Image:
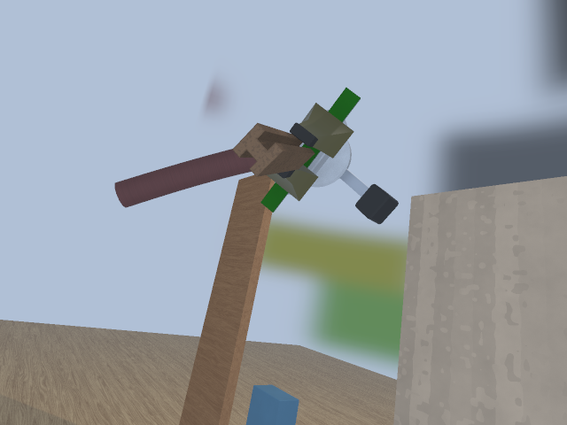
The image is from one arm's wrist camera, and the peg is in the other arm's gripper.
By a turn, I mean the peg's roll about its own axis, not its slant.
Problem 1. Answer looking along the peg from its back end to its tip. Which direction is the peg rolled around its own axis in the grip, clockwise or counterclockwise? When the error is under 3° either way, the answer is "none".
Counterclockwise
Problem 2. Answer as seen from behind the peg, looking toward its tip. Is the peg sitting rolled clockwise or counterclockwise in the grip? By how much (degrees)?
9.7° counterclockwise
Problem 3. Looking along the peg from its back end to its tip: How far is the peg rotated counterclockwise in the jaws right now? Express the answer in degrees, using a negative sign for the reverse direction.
+9.7
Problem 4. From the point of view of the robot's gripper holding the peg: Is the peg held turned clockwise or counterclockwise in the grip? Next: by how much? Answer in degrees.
9.7° counterclockwise
